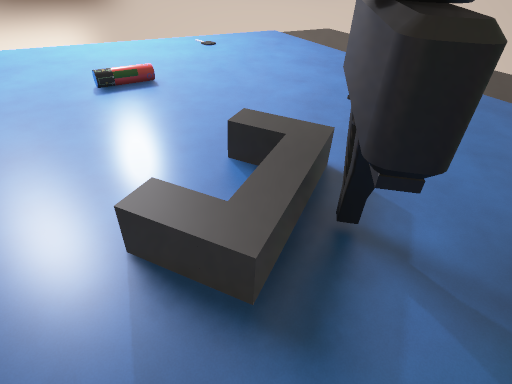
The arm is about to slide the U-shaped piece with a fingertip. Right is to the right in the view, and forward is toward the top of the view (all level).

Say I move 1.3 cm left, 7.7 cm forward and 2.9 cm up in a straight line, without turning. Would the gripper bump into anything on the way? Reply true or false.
true
